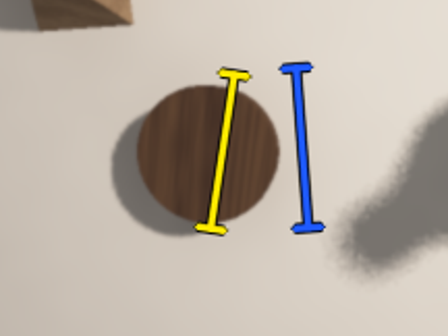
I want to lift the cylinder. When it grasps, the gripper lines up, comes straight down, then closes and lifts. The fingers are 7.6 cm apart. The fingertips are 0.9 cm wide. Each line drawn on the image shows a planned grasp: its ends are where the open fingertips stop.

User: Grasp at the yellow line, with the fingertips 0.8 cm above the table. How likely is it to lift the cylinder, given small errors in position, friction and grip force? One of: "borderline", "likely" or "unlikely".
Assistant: likely
